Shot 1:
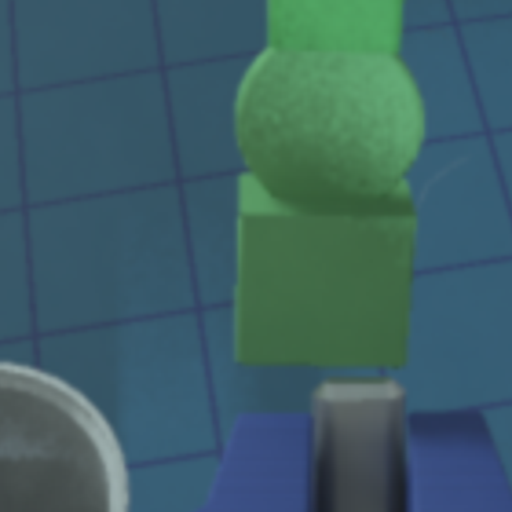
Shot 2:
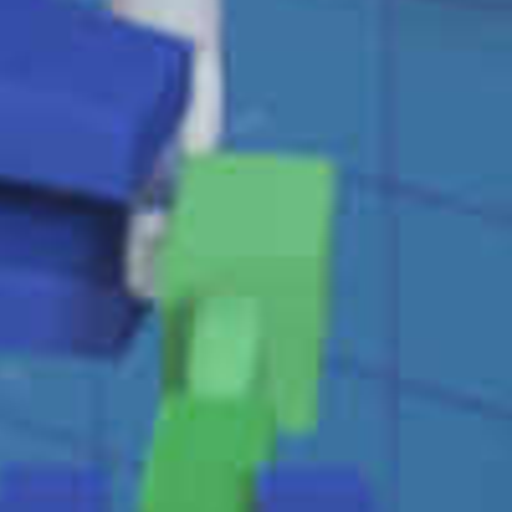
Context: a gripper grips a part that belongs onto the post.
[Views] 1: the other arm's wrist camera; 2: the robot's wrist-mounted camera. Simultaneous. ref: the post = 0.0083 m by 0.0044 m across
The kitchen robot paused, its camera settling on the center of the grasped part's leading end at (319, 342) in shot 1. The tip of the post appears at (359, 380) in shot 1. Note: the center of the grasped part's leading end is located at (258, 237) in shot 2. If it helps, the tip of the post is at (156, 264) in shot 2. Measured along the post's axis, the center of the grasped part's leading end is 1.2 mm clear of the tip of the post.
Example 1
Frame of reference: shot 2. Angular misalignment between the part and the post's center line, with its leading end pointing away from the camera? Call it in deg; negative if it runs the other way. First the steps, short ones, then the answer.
If it were straight, the part would be seen about 29° from end-on
It's seen about 33° from end-on
Its back end leans 33 - 29 = 4° farther from the camera, so its leading end points closer to the camera
=> -4

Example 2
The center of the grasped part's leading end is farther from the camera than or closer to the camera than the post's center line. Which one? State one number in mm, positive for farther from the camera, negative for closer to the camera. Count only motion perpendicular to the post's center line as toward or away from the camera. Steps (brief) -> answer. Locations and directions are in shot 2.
Shot 2: leading end at (258, 237), post at (156, 264)
Shot 1: leading end at (319, 342), post at (359, 380)
Let g be the gap along the axis, d the offset away from shot 2's camera, and s the offset to the right in shot 2
s ≈ 8.0 mm
In shot 2 it looks -2.3 mm out along the axis: 0.5 g + 0.86 d - 0.04 s = -2.3
In shot 1 it looks 3.5 mm out along the axis: 0.95 g + 0.02 d + 0.3 s = 3.5
Solving: g = 1.2 mm, d = -3.0 mm
=> -3.0

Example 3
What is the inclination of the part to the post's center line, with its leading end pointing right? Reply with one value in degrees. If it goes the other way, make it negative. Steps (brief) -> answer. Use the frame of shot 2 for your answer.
Leading end at (258, 237)
30 mm back along its center line: (214, 475)
If it were straight, that would be at (268, 456)
The difference has a component of 53.6 px left
At about 14.79 px/mm, that's 53.6 / 14.79 = 3.6 mm
Its back end leans asin(3.6 / 30) = 7° that way, so its leading end points right
=> 7

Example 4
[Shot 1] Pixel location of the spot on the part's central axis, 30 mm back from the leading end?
(334, 24)

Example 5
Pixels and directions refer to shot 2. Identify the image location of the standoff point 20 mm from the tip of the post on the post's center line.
(152, 404)

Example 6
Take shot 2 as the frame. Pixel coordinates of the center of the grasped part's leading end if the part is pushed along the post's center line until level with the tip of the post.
(257, 229)

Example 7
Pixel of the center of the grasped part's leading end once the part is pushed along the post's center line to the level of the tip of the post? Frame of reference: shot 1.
(319, 355)

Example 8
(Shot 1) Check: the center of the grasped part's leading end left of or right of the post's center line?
Left

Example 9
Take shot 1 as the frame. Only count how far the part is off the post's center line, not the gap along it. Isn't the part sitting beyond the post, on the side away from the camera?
Yes

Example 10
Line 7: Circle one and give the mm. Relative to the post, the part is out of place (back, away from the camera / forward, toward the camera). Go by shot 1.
Back, away from the camera, 7.8 mm
